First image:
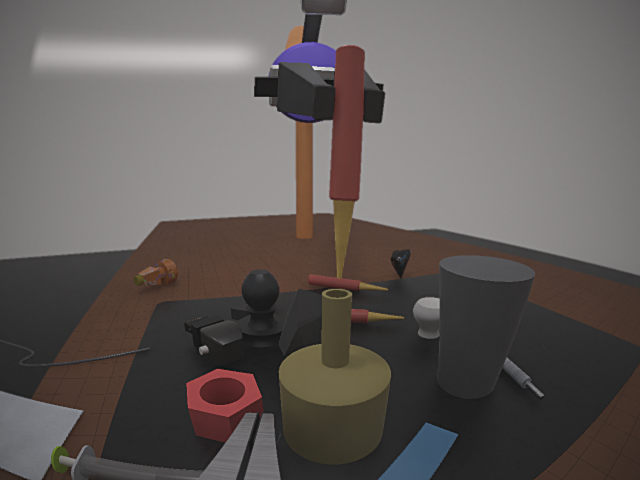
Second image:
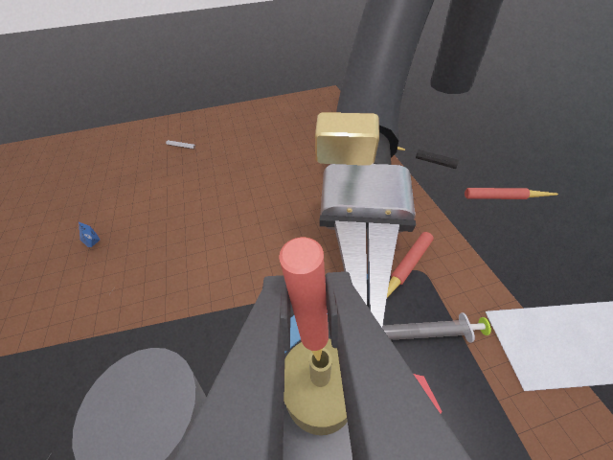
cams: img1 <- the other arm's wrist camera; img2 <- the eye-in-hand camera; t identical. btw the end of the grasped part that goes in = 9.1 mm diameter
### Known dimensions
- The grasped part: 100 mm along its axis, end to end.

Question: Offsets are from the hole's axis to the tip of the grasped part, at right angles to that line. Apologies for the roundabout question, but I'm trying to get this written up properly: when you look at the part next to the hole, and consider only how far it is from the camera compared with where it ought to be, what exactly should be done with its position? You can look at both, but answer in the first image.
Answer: Move it closer to the camera

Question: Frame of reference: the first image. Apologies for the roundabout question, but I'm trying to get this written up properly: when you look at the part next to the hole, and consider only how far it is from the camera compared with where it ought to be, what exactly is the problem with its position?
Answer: It's too far from the camera

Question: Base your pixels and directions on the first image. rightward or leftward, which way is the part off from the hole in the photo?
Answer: rightward

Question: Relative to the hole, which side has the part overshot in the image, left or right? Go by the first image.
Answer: Right

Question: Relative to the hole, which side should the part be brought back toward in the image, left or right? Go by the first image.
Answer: Left

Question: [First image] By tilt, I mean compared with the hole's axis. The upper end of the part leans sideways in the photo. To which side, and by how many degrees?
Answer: Right, 3°
